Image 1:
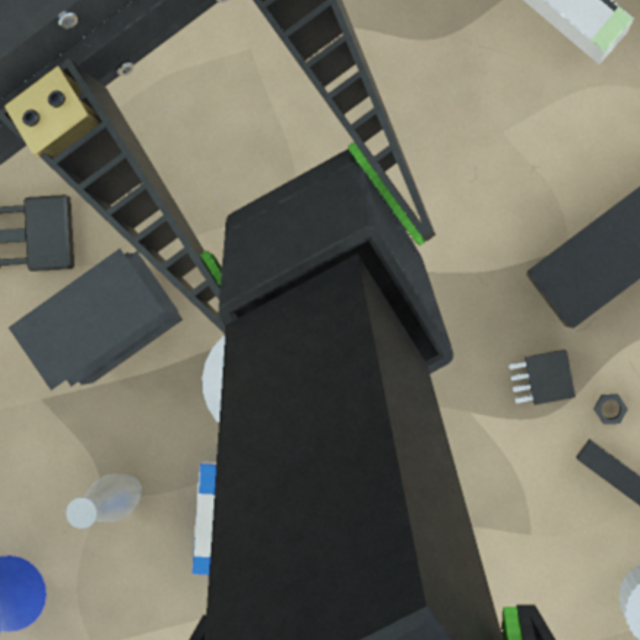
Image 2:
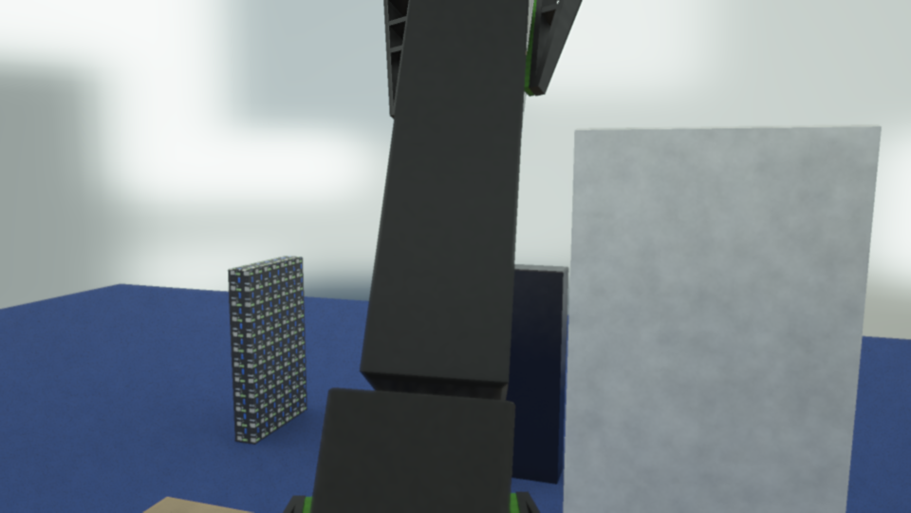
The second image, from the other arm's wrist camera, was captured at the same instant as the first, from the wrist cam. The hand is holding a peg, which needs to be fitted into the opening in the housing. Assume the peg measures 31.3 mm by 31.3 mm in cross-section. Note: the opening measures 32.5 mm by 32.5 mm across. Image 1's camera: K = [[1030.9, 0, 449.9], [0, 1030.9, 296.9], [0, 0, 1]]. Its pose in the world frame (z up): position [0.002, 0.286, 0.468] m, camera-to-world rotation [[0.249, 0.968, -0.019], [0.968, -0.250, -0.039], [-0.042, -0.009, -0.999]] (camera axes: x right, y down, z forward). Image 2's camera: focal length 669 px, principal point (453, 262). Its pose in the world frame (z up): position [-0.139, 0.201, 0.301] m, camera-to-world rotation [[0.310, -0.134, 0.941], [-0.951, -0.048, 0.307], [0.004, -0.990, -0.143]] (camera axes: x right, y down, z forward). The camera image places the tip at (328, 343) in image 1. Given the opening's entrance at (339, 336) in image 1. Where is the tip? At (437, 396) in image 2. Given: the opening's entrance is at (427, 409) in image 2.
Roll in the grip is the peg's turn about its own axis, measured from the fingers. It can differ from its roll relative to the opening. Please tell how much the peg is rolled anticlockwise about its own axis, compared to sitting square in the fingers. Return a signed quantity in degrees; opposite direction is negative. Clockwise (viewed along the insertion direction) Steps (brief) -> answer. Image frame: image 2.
Across its tip, its midline runs from (375, 391) to (500, 400)
Square in the fingers, that would run from (387, 397) to (493, 394)
So it's rolled about 29° anticlockwise
=> +29
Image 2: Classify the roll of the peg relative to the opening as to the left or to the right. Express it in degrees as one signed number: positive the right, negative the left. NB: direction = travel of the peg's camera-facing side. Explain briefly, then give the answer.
Across its tip, its midline runs from (375, 391) to (500, 400)
Matched to the opening, that would run from (375, 391) to (500, 400)
So it's rolled about 0°
=> 0
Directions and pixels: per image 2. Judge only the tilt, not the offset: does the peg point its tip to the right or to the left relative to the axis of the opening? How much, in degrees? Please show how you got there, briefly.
Tip at (437, 396)
50 mm back along its center line: (455, 200)
If it were straight, that would be at (455, 200)
The difference has a component of 0.0 px to the left
At about 3.9 px/mm, that's 0.0 / 3.9 = 0.0 mm
Its rear end leans asin(0.0 / 50) = 0° that way
=> 0 degrees
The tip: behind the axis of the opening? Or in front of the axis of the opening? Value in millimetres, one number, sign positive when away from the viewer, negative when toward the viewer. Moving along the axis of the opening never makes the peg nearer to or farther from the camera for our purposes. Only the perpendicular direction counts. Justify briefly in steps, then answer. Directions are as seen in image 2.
Image 2: tip at (437, 396), opening at (427, 409)
Image 1: tip at (328, 343), opening at (339, 336)
Let g be the gap along the axis, d the offset away from image 2's camera, and s the offset to the right in image 2
s ≈ 2.0 mm
In image 2 it looks 3.2 mm out along the axis: 0.99 g - 0.15 d = 3.2
In image 1 it looks 1.2 mm out along the axis: 0.49 g + 0.77 d + 0.41 s = 1.2
Solving: g = 3.0 mm, d = -1.4 mm
=> -1.4
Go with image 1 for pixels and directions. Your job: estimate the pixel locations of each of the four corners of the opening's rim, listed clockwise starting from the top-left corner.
(234, 314), (368, 241), (439, 356), (313, 423)
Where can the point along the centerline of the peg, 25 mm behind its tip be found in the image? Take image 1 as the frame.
(336, 406)
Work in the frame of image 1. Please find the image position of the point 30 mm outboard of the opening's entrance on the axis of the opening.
(350, 412)
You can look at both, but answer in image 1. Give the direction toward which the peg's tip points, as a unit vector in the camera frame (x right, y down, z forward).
[-0.16, -0.45, 0.88]
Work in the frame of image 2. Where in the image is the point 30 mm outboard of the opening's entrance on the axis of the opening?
(439, 286)
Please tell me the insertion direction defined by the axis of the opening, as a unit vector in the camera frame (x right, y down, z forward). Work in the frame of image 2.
[-0.08, 0.93, -0.36]
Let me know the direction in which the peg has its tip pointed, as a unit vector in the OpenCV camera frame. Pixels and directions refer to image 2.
[-0.08, 0.93, -0.36]
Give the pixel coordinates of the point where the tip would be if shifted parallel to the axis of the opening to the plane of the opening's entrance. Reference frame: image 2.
(436, 409)
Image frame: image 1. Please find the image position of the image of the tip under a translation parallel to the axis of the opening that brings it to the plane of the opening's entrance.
(328, 336)
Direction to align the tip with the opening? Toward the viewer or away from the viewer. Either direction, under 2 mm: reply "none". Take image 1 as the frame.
none
